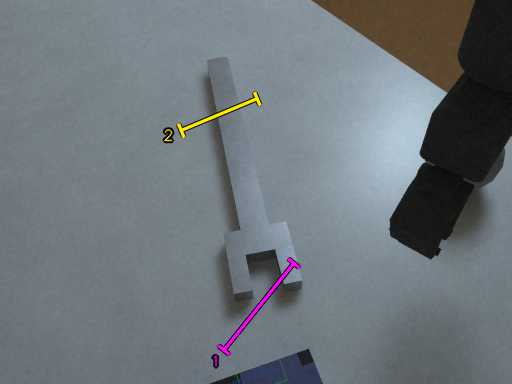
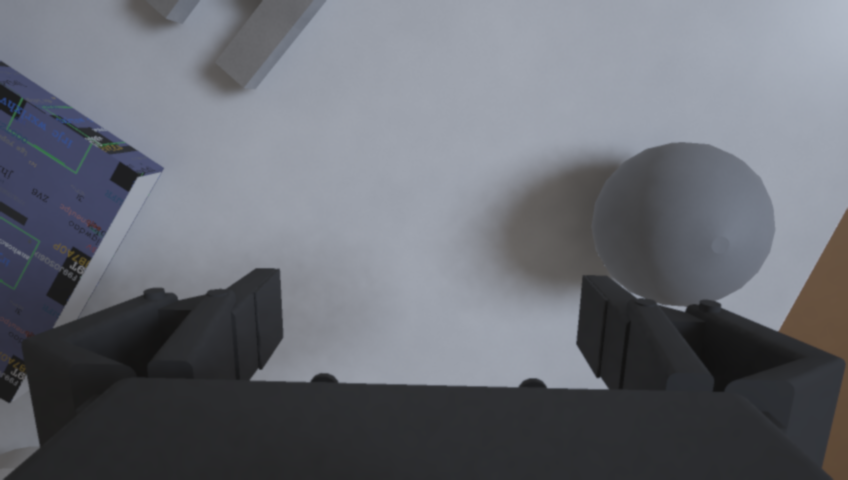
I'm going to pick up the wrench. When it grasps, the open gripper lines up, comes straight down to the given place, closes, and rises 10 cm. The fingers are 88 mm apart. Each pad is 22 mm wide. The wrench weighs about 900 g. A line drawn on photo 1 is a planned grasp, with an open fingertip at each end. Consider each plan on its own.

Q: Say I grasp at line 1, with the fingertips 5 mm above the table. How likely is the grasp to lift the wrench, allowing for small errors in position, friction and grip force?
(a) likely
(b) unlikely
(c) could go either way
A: b

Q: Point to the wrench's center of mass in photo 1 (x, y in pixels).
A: [240, 165]

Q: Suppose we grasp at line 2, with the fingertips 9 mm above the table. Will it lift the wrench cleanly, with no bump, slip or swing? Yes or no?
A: No
